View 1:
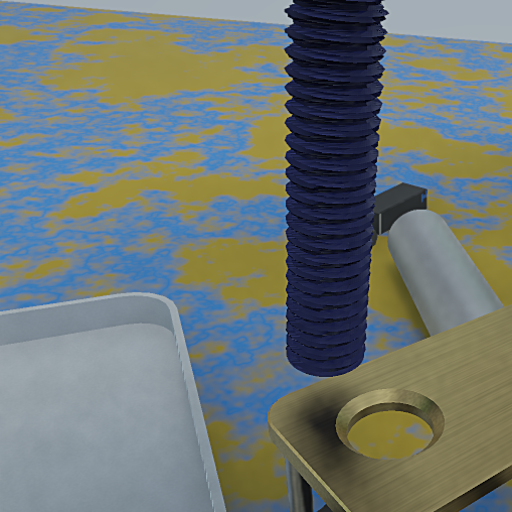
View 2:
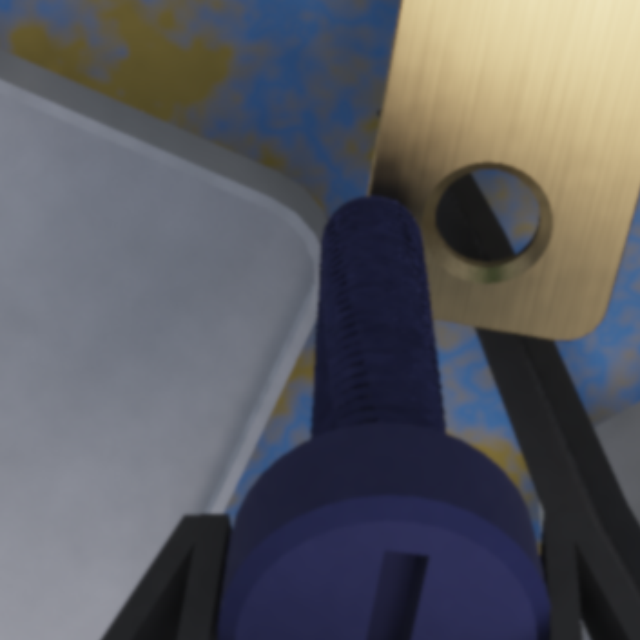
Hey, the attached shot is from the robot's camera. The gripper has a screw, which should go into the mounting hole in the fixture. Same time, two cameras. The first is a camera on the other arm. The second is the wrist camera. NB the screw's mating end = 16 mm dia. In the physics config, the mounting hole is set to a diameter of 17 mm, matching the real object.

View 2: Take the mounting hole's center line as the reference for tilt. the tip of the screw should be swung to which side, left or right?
right
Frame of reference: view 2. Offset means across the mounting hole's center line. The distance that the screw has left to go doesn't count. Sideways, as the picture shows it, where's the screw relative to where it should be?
Too far left
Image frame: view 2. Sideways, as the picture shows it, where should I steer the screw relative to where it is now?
Further right
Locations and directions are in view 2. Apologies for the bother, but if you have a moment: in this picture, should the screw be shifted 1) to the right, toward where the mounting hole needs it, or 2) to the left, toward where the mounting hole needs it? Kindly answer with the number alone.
1
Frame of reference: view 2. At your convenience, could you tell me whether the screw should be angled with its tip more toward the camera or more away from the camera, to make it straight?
Toward
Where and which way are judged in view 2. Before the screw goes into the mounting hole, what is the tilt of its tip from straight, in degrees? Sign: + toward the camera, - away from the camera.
-2°
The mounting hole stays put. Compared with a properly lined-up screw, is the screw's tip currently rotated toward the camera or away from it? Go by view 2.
The tip is rotated 2° away from the camera.
